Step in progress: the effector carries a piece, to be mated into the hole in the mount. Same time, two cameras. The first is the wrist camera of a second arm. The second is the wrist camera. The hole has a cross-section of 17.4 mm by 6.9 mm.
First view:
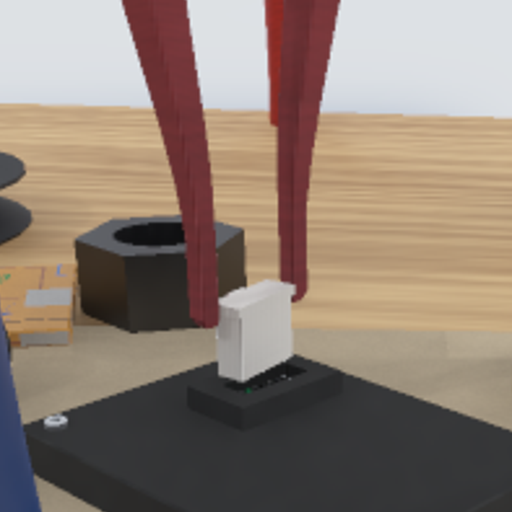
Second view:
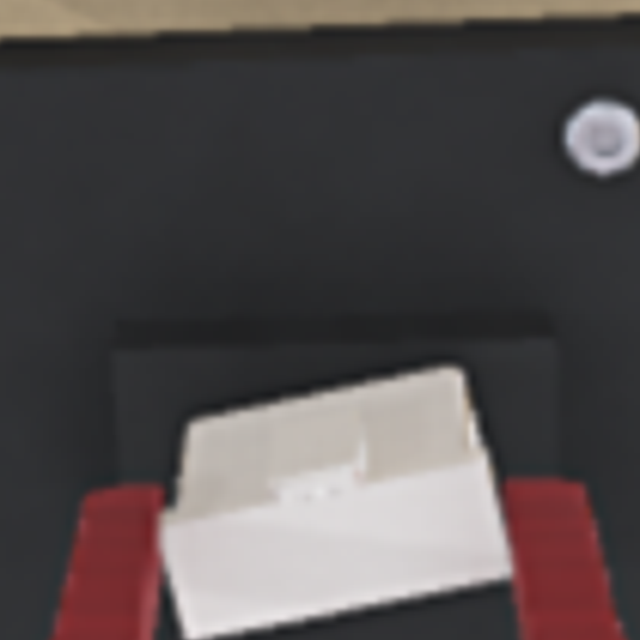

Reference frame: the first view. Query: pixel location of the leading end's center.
(256, 366)
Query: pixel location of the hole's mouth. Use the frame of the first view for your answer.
(265, 378)
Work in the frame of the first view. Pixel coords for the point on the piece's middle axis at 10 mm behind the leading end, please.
(254, 319)
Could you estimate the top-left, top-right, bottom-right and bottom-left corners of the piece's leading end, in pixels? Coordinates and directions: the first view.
(217, 376), (268, 351), (293, 356), (243, 382)
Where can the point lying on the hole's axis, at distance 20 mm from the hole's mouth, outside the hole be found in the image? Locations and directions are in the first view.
(262, 282)
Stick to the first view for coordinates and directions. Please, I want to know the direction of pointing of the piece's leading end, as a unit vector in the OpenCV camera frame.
[-0.01, 0.91, 0.42]
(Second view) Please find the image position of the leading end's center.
(333, 440)
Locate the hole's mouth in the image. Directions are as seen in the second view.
(336, 468)
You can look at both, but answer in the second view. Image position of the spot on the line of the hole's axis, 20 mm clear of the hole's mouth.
(338, 619)
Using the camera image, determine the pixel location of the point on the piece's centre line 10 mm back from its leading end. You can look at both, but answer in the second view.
(334, 510)
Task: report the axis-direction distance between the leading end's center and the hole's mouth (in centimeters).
0.18
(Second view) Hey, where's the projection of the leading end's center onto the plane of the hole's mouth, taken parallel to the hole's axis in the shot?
(333, 429)
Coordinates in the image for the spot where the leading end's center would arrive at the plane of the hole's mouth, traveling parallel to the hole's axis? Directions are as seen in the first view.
(256, 374)
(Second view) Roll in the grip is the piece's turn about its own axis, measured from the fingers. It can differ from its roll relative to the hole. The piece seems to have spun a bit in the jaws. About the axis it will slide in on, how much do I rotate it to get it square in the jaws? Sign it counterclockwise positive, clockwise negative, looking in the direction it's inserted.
-12°
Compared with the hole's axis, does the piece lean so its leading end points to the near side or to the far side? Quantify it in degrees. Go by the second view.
0 degrees
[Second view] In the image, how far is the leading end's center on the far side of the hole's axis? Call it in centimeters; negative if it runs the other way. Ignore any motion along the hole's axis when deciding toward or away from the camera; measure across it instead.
-0.26
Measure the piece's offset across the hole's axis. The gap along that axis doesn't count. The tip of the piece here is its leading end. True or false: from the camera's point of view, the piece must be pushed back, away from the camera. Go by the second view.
True
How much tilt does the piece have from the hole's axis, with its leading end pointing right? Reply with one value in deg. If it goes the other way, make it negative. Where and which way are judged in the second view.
0
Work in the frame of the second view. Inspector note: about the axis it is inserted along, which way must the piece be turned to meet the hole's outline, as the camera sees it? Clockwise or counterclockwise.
clockwise
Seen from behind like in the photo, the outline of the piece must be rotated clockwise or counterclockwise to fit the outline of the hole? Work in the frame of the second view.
clockwise
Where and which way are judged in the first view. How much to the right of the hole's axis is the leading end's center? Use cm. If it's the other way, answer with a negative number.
-0.18
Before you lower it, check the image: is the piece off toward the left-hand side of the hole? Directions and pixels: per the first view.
Yes
